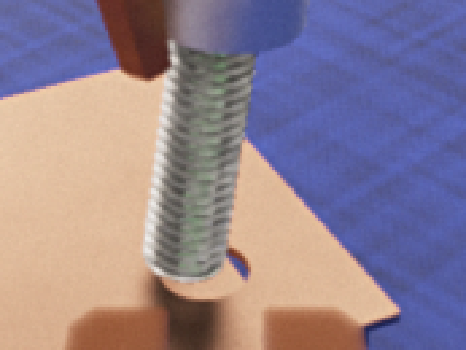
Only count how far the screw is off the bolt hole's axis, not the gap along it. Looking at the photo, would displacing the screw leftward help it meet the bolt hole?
No

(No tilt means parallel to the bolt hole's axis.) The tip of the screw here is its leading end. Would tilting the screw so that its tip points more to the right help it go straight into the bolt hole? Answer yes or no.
yes

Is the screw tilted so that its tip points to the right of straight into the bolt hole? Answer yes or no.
no
